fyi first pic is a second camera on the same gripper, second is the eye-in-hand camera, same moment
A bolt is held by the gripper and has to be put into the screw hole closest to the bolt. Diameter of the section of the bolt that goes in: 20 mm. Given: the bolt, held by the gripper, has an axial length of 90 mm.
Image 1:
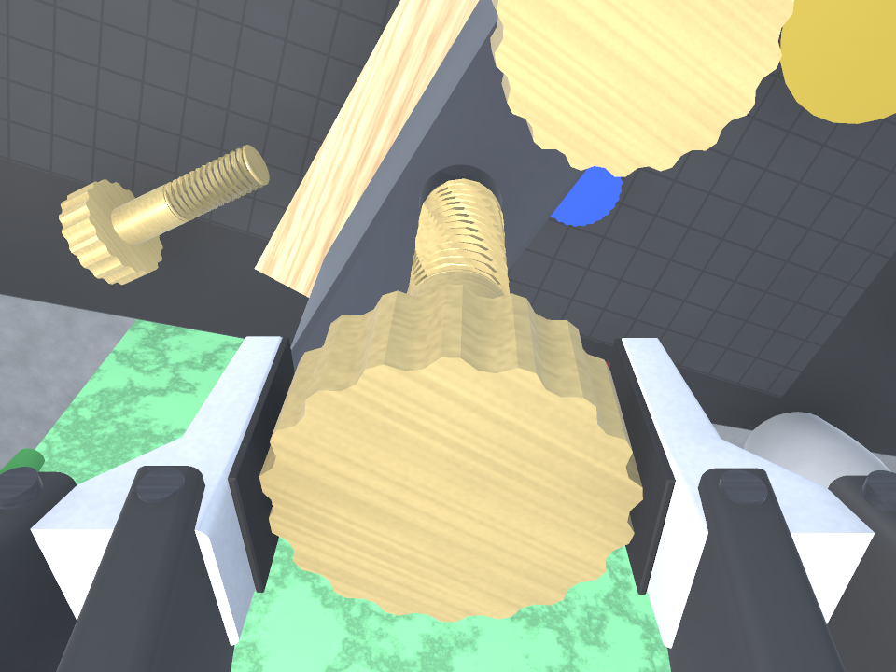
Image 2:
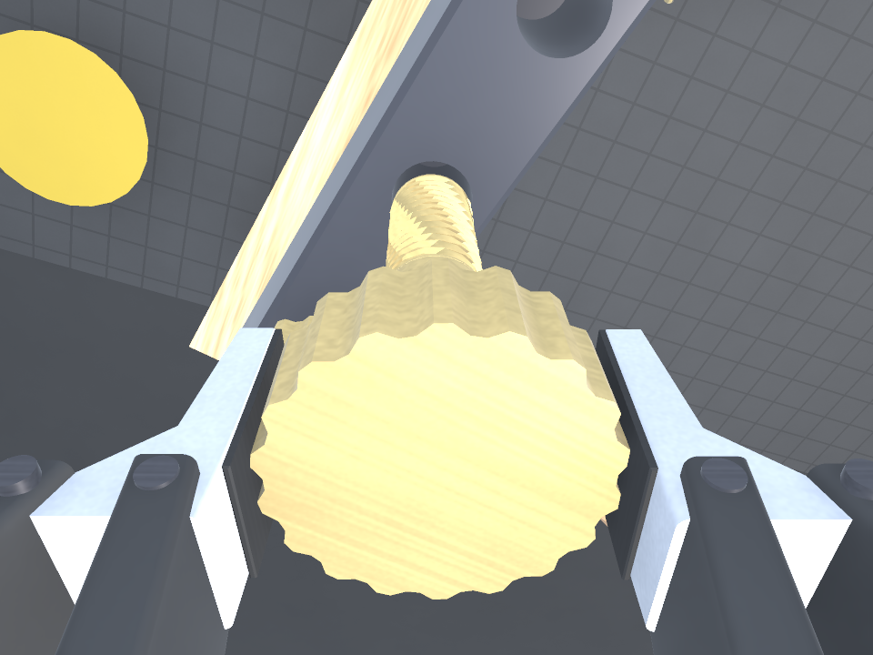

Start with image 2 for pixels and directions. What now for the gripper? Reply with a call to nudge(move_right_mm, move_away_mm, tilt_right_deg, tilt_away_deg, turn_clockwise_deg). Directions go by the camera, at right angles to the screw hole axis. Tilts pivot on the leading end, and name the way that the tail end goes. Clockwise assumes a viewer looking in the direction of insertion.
nudge(0.2, 0.2, -2, 2, 0)
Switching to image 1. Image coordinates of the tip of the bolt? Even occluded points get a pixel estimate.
(461, 217)
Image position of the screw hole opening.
(460, 205)
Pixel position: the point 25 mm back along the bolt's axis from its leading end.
(459, 266)
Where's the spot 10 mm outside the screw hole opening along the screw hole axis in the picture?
(461, 221)
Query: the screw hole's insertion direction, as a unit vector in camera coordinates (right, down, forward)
[0.01, -0.54, 0.84]
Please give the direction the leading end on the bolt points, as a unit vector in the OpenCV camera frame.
[0.03, -0.56, 0.83]
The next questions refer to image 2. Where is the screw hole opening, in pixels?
(432, 200)
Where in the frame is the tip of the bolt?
(431, 211)
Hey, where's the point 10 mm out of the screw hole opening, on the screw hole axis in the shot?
(431, 217)
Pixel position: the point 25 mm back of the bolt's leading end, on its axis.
(432, 256)
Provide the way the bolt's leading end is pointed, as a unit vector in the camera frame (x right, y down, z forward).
[-0.02, -0.54, 0.84]
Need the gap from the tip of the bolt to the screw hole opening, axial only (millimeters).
7.1 mm
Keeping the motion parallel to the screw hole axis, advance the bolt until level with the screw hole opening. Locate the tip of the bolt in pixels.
(431, 199)
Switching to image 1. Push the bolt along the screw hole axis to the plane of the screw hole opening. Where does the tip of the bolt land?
(461, 206)
